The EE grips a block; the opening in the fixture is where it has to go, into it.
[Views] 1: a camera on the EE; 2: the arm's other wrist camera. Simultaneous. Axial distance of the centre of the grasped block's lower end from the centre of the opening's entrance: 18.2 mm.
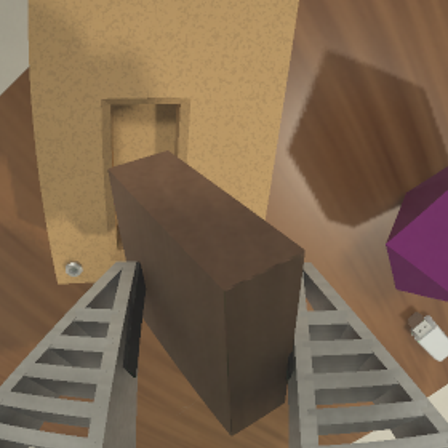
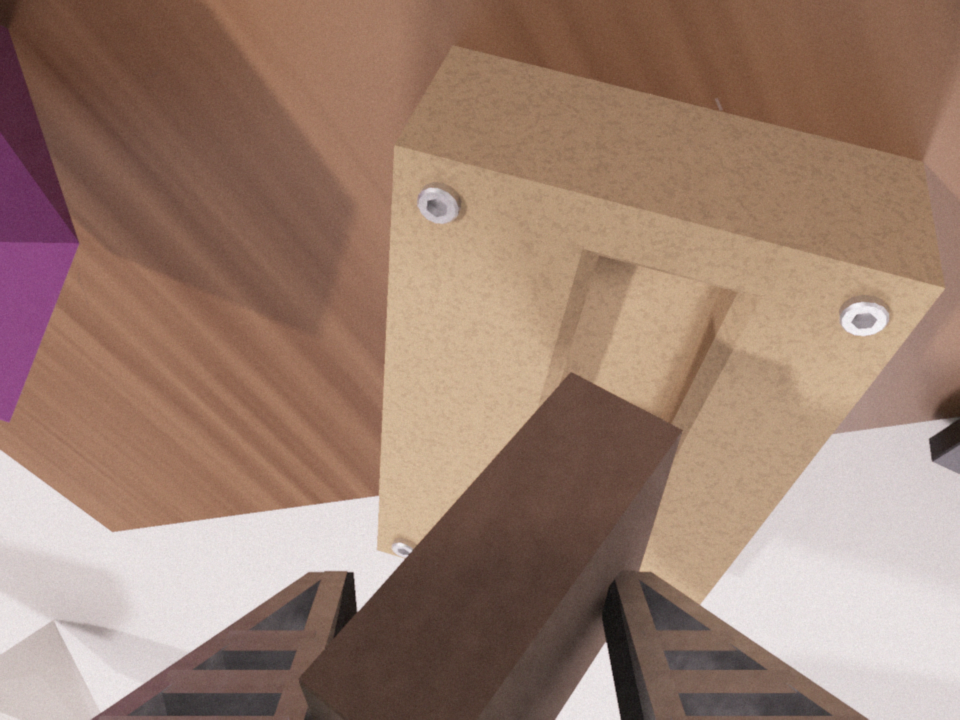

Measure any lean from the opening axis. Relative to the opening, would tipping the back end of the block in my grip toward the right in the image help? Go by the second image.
Yes

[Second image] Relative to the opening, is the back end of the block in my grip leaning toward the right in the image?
No

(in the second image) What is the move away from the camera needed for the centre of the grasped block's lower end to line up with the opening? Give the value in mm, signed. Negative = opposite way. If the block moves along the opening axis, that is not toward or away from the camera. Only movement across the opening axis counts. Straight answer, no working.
2.6

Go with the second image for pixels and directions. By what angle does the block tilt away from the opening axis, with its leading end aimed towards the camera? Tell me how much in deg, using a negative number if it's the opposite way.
-1

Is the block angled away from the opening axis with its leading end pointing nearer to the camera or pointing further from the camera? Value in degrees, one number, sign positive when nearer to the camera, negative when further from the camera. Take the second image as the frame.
-1

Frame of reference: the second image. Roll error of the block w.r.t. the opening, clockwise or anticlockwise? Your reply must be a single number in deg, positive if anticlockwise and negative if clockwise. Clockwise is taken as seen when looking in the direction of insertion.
7

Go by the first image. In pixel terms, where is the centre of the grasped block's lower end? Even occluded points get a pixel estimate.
(149, 238)

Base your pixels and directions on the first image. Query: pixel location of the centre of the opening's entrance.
(145, 186)

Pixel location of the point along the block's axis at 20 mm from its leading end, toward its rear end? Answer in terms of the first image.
(199, 294)

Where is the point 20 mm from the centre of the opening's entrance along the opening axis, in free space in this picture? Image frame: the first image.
(149, 232)

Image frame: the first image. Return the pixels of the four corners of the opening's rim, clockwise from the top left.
(110, 107), (181, 106), (176, 251), (117, 254)

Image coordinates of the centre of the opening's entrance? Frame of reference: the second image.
(621, 395)

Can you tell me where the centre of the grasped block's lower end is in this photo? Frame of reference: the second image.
(603, 502)

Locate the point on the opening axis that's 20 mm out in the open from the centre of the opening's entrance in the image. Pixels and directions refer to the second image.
(596, 528)

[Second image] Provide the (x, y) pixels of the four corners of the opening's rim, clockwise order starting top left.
(596, 266), (737, 304), (640, 492), (536, 462)

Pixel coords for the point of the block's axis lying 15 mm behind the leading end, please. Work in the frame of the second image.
(528, 604)

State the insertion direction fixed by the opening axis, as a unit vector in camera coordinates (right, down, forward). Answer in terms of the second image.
[0.25, -0.72, 0.65]

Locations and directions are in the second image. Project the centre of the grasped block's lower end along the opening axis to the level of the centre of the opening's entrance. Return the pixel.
(626, 382)

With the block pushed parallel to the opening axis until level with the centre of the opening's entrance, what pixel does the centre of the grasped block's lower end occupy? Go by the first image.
(145, 196)

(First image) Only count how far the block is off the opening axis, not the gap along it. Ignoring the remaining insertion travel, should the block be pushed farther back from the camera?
No.
